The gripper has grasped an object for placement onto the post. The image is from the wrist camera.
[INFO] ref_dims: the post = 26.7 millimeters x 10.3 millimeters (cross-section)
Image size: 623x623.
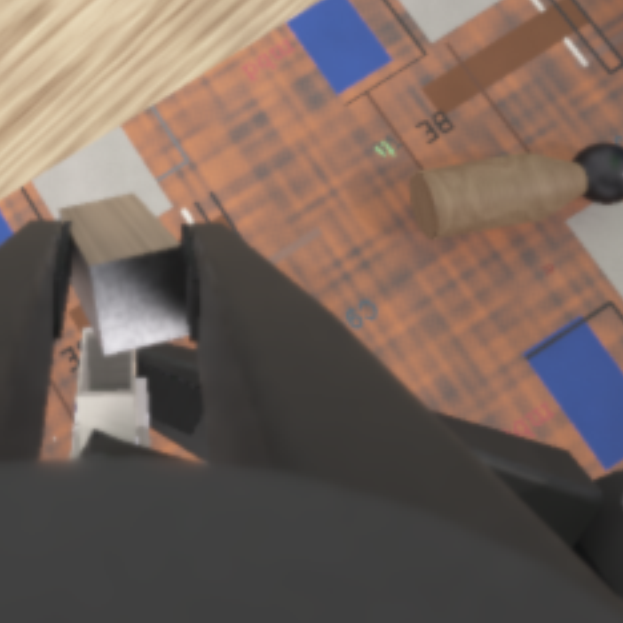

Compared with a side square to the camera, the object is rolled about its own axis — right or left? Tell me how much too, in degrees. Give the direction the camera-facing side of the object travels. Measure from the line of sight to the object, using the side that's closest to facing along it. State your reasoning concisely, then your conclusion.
Across its leading end, its midline runs from (86, 317) to (168, 298)
Square to the camera, that would run from (85, 314) to (169, 301)
So it's rolled about 10° right
=> right, 10°
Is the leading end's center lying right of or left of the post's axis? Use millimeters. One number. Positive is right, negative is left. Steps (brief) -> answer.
Leading end at (127, 307), post at (106, 358)
Gap along the axis ≈ 11.6 mm
Pushed straight on, it lands at (131, 364)
Its miss has a component of 24.2 px right
Scale that way ≈ 5.26 px/mm
Offset = 24.2 / 5.26 = 4.6 mm
=> 4.6
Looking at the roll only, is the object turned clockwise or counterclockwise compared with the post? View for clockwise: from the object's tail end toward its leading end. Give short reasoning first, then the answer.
Across its leading end, its midline runs from (86, 317) to (168, 298)
Matched to the post, that would run from (85, 313) to (169, 302)
So it's rolled about 14° counterclockwise
=> counterclockwise
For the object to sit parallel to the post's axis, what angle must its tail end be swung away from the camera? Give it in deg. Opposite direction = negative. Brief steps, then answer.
If it were straight, the object would be seen about 65° from end-on
It's seen about 65° from end-on
Its tail end leans 65 - 65 = 0°
=> 0
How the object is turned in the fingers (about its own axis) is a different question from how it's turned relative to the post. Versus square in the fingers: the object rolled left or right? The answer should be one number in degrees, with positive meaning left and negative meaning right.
-14
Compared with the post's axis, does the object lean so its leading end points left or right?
right
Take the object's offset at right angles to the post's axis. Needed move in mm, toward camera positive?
-2.8 mm
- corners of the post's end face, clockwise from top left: (83, 328), (132, 326), (134, 394), (76, 397)
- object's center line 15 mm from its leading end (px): (115, 232)
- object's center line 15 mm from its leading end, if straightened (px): (122, 231)
